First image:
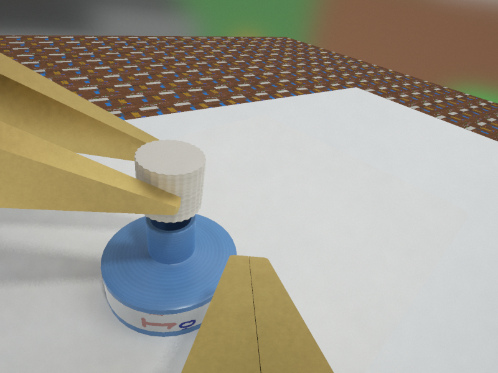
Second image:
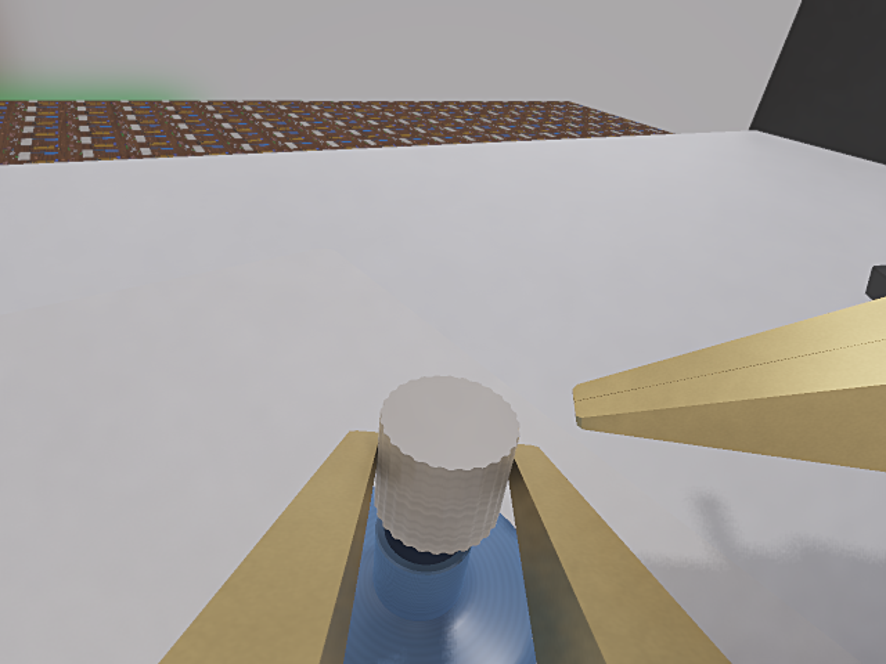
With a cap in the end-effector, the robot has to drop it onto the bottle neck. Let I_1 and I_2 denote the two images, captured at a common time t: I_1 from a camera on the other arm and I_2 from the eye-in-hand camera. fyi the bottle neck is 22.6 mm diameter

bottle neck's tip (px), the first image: [171, 217]
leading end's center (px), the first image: [170, 201]
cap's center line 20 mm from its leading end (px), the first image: [171, 162]
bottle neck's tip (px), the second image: [424, 527]
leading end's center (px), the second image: [437, 498]
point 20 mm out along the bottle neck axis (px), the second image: [432, 467]
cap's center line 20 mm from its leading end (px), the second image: [448, 429]
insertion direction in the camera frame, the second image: [-0.10, 0.83, 0.55]
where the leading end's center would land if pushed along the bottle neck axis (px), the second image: [432, 527]
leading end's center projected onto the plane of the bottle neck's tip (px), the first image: [170, 219]

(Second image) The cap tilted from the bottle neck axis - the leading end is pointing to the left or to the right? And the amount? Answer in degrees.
left, 1°

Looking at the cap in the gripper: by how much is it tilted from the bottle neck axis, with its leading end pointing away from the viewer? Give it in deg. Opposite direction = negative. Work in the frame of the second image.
-2

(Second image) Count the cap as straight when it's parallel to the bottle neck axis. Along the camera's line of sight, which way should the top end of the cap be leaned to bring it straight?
Toward the camera

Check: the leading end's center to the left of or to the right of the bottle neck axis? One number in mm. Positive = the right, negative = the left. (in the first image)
-0.2

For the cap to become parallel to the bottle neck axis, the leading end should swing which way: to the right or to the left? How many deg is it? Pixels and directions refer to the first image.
right, 2°

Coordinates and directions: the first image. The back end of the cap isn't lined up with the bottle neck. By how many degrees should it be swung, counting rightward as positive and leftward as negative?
-2°
